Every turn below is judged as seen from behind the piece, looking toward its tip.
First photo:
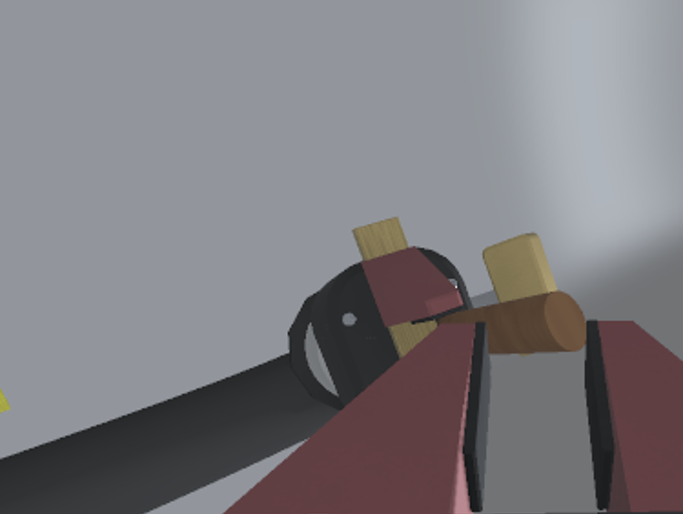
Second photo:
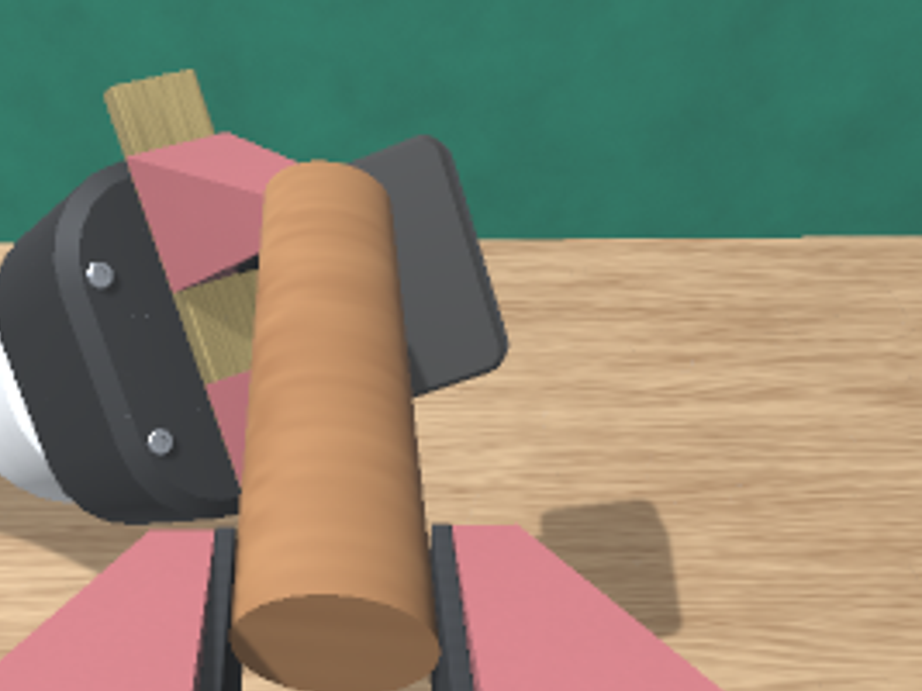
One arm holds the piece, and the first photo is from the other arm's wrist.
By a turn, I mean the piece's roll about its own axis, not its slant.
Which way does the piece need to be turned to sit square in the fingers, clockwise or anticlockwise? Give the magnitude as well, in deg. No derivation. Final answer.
10 degrees anticlockwise
